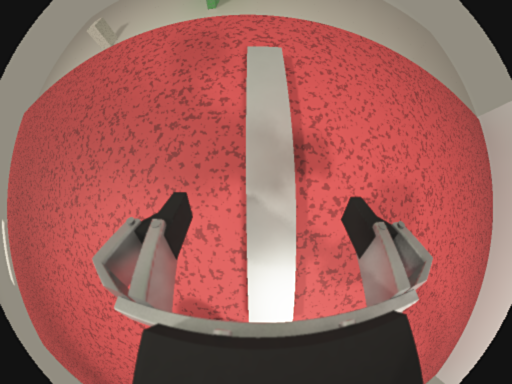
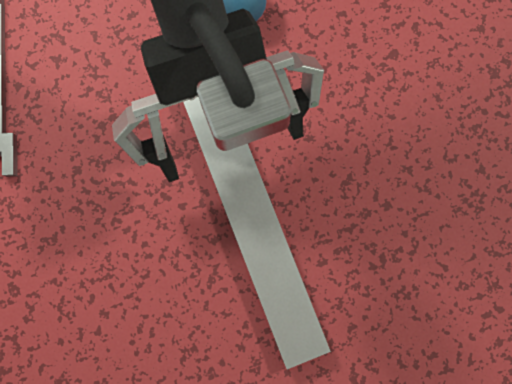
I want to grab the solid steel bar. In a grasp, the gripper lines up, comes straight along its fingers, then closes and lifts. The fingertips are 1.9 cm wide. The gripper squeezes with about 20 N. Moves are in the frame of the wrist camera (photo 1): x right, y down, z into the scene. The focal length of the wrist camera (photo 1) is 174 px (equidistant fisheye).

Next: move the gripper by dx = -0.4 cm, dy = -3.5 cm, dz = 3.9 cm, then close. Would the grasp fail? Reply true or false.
false

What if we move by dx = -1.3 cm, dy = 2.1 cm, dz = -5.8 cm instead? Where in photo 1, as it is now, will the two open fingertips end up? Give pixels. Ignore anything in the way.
(102, 279) and (386, 291)

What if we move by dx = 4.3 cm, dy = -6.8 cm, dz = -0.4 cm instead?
(265, 89) and (389, 112)

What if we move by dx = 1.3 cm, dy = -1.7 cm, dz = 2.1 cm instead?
(218, 177) and (346, 182)

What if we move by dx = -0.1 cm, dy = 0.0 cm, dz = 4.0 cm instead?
(207, 201) and (320, 204)

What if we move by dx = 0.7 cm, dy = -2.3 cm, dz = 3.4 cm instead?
(215, 171) and (332, 176)

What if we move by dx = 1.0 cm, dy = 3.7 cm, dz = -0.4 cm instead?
(207, 269) and (356, 265)

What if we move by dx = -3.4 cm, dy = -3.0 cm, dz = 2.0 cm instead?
(159, 162) and (285, 163)
